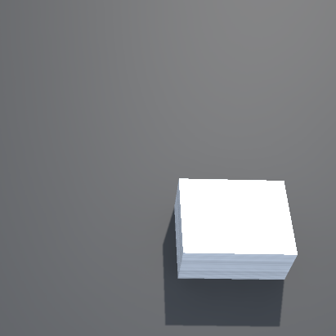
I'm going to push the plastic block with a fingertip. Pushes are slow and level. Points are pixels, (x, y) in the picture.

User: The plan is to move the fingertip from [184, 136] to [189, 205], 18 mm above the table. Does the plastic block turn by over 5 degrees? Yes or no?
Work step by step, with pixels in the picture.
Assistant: In the picture, it goes mostly down.
The center of mass is at [231, 229]. Projected to the push's height, it's at [234, 220].
The push's line passes left of the center of mass.
Pushing down, left of the center of mass, turns it counterclockwise.
Answer: Yes
